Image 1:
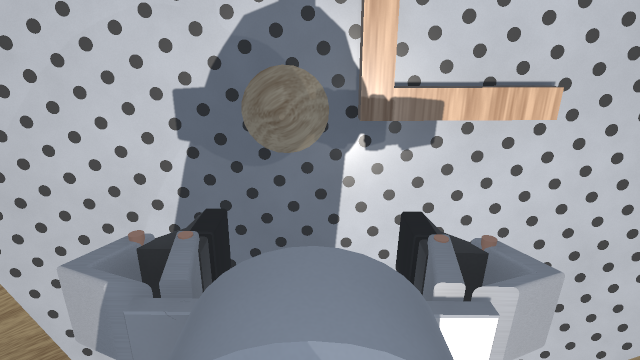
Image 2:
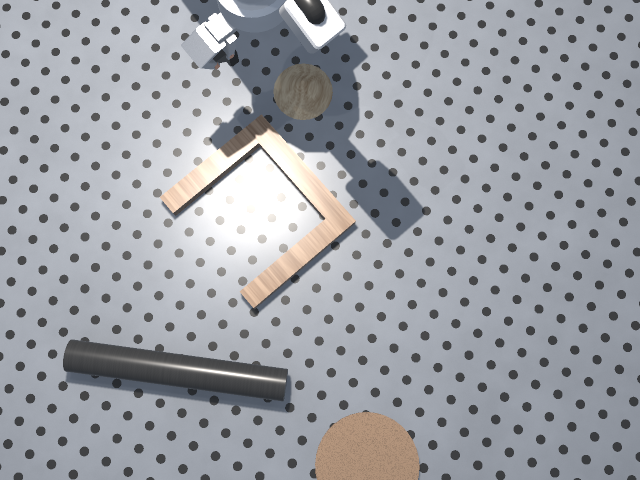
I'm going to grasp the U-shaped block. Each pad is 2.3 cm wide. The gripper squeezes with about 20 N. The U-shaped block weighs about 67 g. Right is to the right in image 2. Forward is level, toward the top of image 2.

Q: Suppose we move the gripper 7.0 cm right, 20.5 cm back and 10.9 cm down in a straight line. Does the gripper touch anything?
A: No.
